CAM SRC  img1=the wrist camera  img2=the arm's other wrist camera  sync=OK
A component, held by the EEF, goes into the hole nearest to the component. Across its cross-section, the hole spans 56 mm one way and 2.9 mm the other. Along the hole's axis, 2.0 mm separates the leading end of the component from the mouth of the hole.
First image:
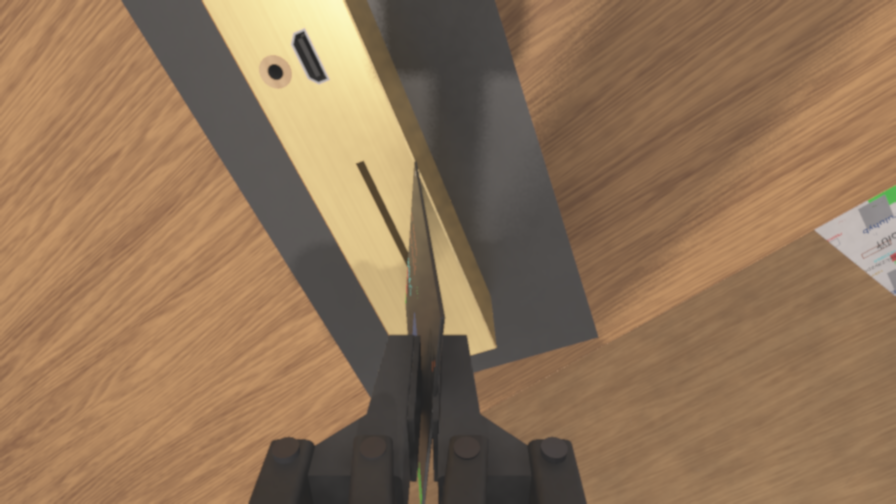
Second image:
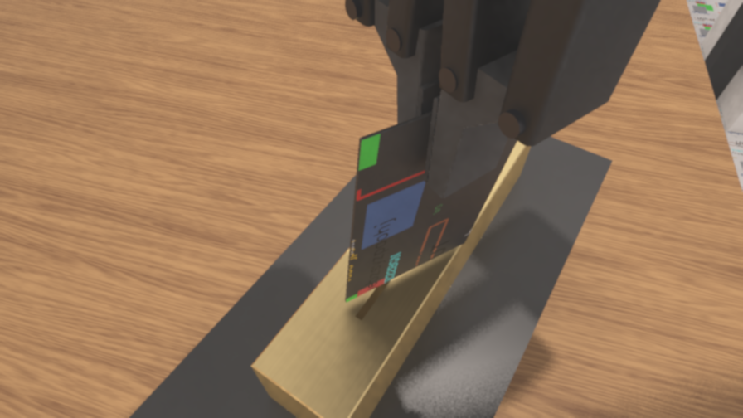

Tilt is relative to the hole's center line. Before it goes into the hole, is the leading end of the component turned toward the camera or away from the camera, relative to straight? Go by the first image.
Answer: away

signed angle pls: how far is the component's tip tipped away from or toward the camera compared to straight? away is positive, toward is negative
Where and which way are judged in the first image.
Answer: +3°

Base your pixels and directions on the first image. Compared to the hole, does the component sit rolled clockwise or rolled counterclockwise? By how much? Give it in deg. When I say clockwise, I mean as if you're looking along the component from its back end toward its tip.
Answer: 26° clockwise

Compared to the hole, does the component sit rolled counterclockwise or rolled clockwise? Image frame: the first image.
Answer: clockwise

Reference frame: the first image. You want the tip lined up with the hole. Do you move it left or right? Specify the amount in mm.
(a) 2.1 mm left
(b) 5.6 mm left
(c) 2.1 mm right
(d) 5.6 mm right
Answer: b

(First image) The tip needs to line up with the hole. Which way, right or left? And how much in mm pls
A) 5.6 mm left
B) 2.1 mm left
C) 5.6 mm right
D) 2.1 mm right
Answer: A

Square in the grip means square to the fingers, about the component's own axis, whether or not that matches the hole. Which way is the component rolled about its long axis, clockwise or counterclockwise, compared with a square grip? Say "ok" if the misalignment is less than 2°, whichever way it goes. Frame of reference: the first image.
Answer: clockwise

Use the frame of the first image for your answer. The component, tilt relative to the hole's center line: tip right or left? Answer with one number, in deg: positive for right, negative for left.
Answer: -6

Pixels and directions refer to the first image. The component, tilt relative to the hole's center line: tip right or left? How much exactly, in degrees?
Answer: 6° left
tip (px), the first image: (410, 236)
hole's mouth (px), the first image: (394, 233)
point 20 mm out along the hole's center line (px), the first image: (389, 263)
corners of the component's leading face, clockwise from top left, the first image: (413, 165), (416, 165), (407, 298), (405, 298)
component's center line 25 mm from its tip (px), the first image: (414, 273)
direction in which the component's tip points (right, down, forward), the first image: [-0.12, -0.48, 0.87]
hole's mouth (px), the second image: (398, 262)
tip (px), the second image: (407, 270)
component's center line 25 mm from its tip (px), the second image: (419, 237)
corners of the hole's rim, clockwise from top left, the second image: (430, 214), (436, 217), (361, 320), (354, 316)
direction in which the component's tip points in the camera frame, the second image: [-0.09, 0.56, 0.83]
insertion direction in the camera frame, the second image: [0.00, 0.62, 0.78]
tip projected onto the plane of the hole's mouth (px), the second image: (407, 273)
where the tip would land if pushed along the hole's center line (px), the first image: (410, 233)
